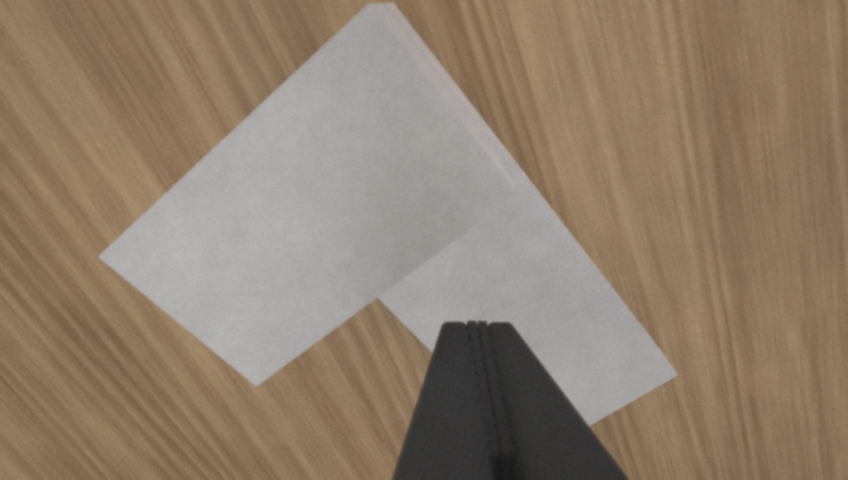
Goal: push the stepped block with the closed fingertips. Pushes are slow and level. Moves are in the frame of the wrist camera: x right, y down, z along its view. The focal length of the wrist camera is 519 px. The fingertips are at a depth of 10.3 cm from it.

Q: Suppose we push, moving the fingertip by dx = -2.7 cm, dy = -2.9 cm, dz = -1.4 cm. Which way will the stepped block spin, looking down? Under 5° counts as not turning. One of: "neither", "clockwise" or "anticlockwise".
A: neither

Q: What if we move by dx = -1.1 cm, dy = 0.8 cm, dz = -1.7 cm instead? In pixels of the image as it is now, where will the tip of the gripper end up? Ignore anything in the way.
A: [418, 426]
